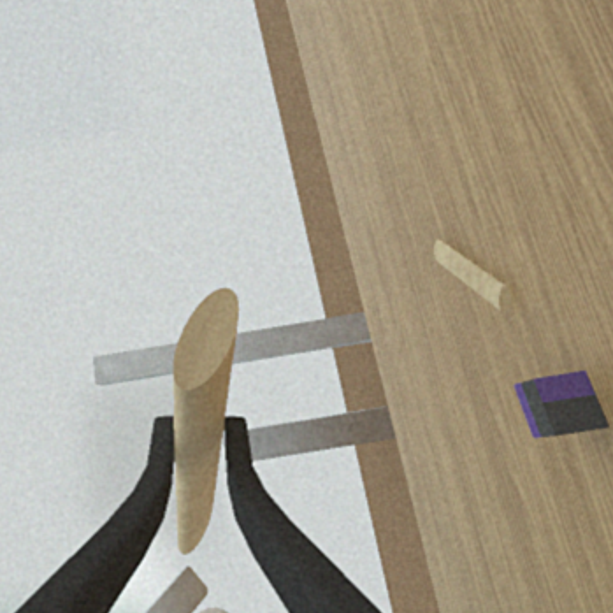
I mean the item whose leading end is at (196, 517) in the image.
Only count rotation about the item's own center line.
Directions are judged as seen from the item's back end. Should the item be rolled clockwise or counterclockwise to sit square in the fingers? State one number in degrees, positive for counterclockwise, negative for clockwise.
21

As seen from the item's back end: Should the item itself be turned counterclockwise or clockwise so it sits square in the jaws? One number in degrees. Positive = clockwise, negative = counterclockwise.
-21
